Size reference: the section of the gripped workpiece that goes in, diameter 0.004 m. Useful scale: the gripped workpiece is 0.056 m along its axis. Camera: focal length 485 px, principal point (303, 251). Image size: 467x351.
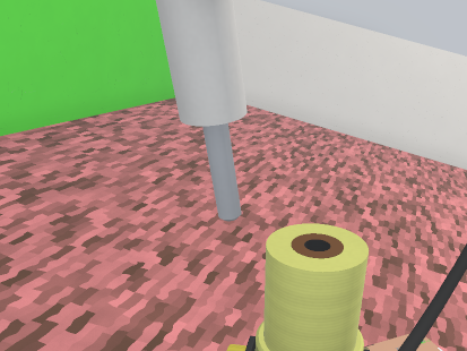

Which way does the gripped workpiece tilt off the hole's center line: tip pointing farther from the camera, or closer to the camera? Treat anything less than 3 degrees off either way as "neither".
farther
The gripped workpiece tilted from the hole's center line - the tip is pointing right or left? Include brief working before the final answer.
Tip at (230, 217)
30 mm back along its center line: (200, 30)
If it were straight, that would be at (227, 29)
The difference has a component of 26.1 px left
At about 7.05 px/mm, that's 26.1 / 7.05 = 3.7 mm
Its back end leans asin(3.7 / 30) = 7° that way, so its tip points right
Answer: right
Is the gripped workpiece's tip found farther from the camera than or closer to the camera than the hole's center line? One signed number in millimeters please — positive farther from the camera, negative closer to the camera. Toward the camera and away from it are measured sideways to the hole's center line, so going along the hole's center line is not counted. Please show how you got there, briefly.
Tip at (230, 217), hole at (317, 245)
Gap along the axis ≈ 1.9 mm
Pushed straight in, it lands at (230, 226)
Its miss has a component of 15.7 px farther from the camera
Scale that way ≈ 2.62 px/mm
Offset = 15.7 / 2.62 = 6.0 mm
Answer: 6.0
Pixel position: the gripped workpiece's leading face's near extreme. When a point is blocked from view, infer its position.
(229, 221)
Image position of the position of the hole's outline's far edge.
(316, 239)
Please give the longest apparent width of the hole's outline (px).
26
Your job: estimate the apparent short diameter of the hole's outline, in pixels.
12
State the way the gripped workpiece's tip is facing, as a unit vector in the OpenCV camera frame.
[0.06, 0.84, 0.54]
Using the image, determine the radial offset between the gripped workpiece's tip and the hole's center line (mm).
16.2
